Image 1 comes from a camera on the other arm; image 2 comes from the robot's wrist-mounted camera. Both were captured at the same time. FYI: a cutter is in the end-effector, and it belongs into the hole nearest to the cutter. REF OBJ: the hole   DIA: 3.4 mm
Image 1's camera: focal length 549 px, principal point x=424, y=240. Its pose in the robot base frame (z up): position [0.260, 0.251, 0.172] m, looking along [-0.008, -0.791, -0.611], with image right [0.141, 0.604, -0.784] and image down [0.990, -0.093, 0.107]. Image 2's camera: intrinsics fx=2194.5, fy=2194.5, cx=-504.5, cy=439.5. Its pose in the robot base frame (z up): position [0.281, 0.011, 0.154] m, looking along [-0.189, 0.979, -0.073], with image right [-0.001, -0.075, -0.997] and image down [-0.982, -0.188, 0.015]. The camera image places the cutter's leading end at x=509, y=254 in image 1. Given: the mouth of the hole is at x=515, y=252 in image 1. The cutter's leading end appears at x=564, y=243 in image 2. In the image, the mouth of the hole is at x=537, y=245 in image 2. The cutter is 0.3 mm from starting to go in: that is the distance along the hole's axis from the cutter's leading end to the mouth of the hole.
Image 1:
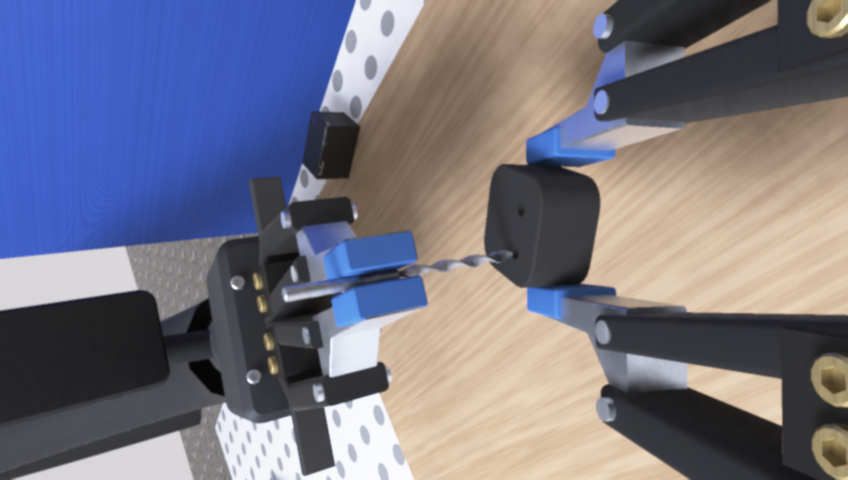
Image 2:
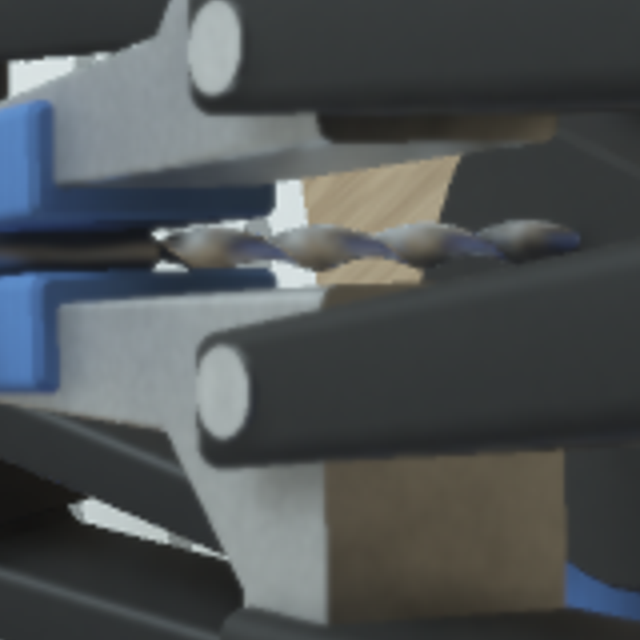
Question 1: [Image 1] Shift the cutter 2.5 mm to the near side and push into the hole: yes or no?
No. Swing the cutter's back end 6.7° toward the top of the picture and 8.5° to the far side, pivoting on its leading end. Then make that move, and guide it straight in.
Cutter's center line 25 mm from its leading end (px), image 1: x=422, y=270
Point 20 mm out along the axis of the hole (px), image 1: x=440, y=255
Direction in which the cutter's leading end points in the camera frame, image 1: [0.88, -0.13, 0.46]
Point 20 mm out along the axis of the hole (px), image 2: x=311, y=291
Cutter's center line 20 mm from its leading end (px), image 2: x=306, y=248
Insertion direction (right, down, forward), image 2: [0.91, -0.18, 0.36]
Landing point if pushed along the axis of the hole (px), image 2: x=567, y=242
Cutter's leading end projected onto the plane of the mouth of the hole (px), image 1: x=510, y=254
